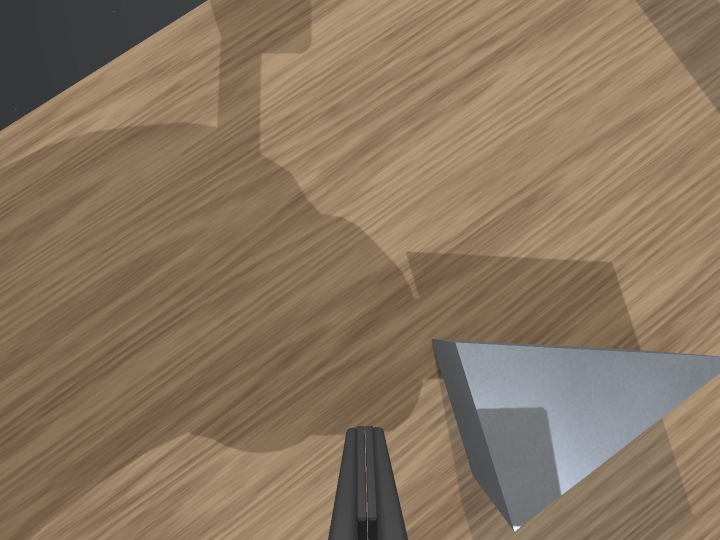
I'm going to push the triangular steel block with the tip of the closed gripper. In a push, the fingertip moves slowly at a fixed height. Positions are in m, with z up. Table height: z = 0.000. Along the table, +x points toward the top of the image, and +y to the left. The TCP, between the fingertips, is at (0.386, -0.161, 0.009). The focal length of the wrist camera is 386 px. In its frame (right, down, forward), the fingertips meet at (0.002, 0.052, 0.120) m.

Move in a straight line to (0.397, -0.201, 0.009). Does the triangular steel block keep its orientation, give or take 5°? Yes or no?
Yes
